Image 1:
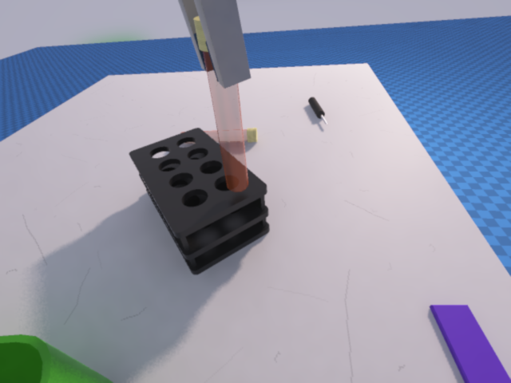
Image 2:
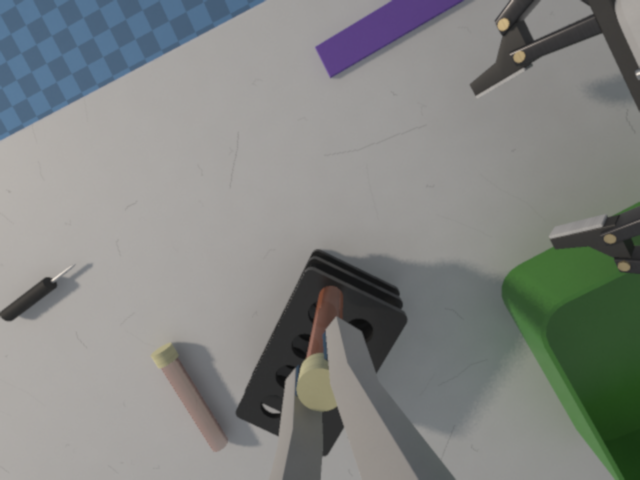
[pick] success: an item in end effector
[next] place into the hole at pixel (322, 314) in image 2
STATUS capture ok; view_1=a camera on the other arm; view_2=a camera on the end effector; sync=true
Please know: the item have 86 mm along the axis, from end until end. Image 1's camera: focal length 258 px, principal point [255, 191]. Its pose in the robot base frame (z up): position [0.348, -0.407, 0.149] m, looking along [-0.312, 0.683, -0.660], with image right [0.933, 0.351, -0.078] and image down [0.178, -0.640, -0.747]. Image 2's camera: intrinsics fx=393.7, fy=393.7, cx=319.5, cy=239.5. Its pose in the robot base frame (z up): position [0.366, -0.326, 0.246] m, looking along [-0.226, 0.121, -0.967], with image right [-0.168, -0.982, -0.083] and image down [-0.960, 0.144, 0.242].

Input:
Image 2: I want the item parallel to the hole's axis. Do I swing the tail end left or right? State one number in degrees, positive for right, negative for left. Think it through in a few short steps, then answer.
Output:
Tip at [331, 296]
50 mm back along its center line: [326, 339]
If it were straight, that would be at [324, 343]
The difference has a component of 1.3 px right
At about 2.43 px/mm, that's 1.3 / 2.43 = 0.5 mm
Its tail end leans asin(0.5 / 50) = 1° that way, so its tip points left
Answer: -1

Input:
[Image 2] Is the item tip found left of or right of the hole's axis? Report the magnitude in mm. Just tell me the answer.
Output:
Right, 3.1 mm

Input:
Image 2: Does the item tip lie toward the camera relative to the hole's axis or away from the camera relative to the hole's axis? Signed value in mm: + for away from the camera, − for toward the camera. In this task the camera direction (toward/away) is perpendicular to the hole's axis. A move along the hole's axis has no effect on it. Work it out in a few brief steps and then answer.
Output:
Image 2: tip at [331, 296], hole at [322, 314]
Image 1: tip at [237, 185], hole at [226, 182]
Let g be the gap along the axis, d the offset away from image 2's camera, and s the offset to the right in image 2
s ≈ 3.1 mm
In image 2 it looks -9.8 mm out along the axis: 0.42 g + 0.91 d - 0.01 s = -9.8
In image 1 it looks -2.9 mm out along the axis: 0.78 g + 0.48 d - 0.39 s = -2.9
Solving: g = 6.2 mm, d = -13.6 mm
Answer: -13.6

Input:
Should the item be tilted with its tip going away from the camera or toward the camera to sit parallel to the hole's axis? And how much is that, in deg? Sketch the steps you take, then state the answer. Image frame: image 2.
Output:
If it were straight, the item would be seen about 22° from end-on
It's seen about 20° from end-on
Its tail end leans 22 - 20 = 2° toward the camera, so its tip points away from the camera
Answer: Toward, 2°
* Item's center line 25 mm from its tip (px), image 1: [233, 151]
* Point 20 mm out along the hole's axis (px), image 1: [221, 157]
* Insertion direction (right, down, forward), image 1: [0.08, 0.75, 0.66]
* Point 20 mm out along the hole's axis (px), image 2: [319, 330]
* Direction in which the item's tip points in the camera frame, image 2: [0.07, -0.21, 0.98]
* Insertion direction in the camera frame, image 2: [0.08, -0.24, 0.97]
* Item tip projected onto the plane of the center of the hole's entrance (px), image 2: [331, 292]
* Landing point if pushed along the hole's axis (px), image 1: [239, 193]
